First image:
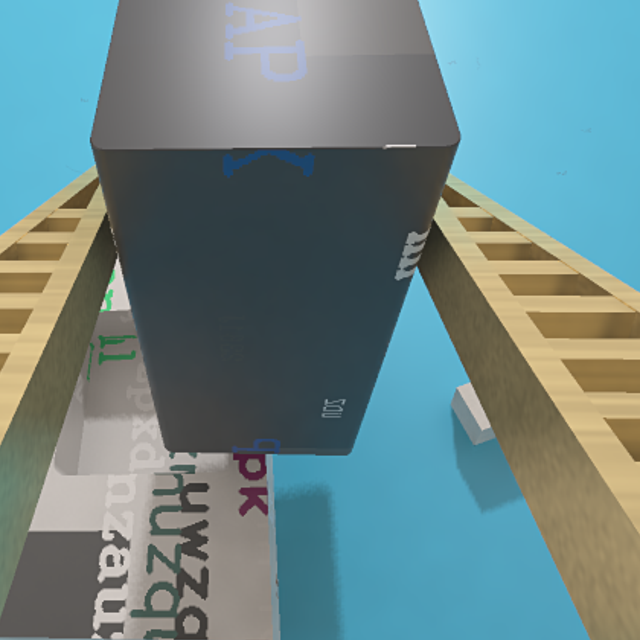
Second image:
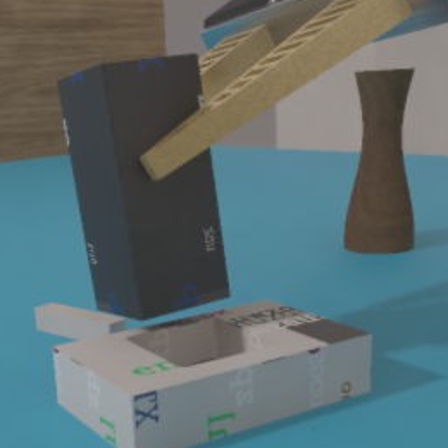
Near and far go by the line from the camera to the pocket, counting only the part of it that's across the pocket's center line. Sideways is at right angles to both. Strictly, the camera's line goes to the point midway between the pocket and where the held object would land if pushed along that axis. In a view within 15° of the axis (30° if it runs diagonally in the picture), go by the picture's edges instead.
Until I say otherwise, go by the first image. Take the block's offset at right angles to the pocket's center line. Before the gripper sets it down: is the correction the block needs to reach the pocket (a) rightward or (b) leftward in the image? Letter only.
b
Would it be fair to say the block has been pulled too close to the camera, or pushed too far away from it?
pulled
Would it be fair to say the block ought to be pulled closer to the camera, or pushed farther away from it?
pushed
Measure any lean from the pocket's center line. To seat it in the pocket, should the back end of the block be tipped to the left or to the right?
left
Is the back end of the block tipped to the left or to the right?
right
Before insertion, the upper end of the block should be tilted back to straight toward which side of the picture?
Left
